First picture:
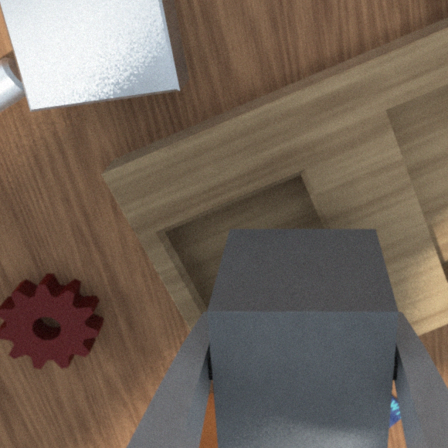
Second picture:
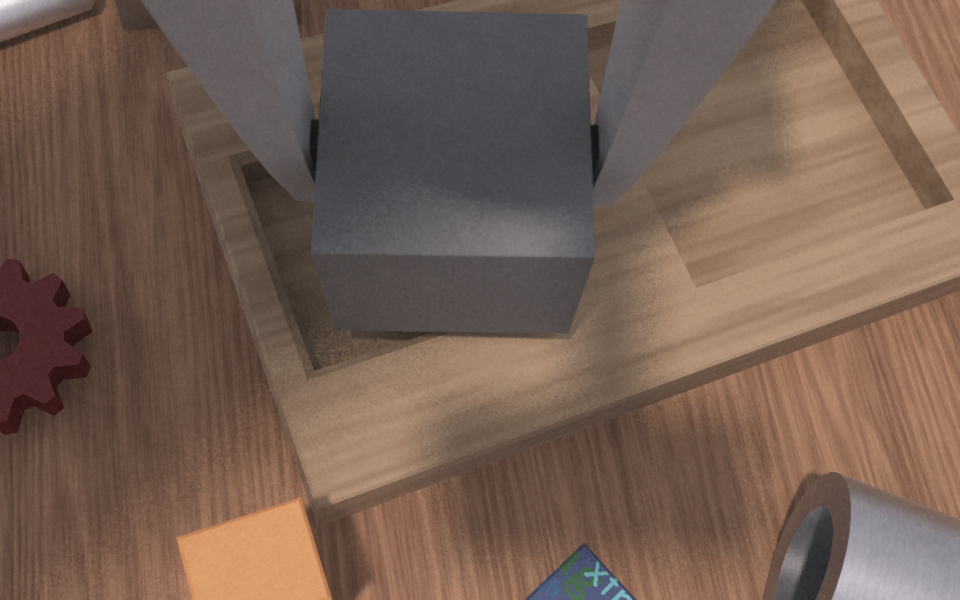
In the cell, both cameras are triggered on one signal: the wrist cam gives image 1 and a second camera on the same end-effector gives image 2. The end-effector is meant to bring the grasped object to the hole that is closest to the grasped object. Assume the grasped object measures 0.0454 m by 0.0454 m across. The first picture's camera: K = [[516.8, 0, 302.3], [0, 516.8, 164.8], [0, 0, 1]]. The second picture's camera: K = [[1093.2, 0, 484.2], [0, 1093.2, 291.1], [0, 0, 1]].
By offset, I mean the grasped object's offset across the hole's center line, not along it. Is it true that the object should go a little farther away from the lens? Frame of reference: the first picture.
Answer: No
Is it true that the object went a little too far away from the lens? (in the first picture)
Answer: Yes
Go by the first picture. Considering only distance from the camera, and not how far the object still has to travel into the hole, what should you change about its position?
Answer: Move it closer to the camera
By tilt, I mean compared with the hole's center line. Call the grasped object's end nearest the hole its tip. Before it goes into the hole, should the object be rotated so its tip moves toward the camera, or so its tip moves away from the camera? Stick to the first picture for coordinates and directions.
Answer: It should be rotated so its tip moves away from the camera.
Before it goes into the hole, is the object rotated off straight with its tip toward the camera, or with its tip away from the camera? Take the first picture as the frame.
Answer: It's rotated with its tip toward the camera.
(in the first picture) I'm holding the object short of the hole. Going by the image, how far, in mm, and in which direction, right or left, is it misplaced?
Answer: 12.5 mm, right
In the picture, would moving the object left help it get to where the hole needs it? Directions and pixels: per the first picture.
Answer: Yes
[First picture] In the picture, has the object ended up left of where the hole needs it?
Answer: No
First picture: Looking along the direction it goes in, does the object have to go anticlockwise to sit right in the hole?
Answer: Yes
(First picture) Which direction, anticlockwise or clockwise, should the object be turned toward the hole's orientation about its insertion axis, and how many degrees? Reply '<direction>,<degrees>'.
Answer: anticlockwise,22
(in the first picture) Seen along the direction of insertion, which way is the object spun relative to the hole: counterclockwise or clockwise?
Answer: It's spun clockwise.
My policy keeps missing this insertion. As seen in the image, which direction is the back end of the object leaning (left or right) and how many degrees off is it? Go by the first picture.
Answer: Left, 6 degrees
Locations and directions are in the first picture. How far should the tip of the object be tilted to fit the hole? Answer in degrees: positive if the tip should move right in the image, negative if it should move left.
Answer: -6°
